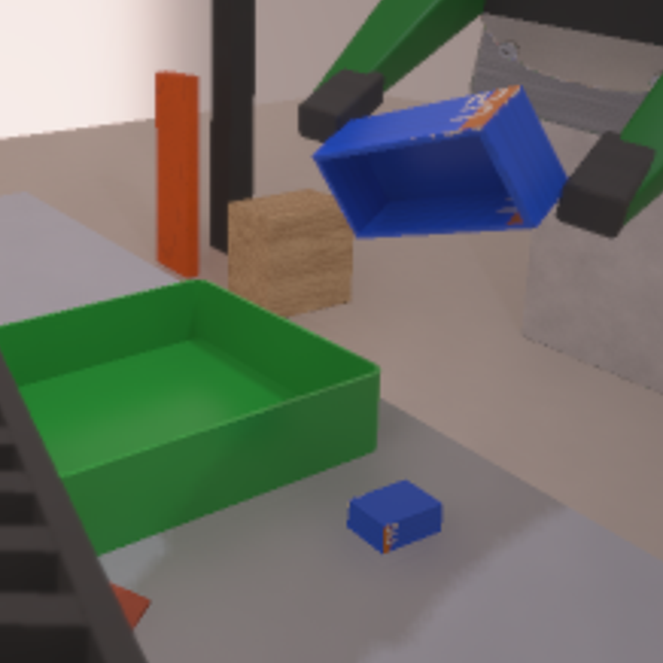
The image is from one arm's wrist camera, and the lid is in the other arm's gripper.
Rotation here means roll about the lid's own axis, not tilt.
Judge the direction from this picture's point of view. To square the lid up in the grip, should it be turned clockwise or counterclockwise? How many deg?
Clockwise, 31°
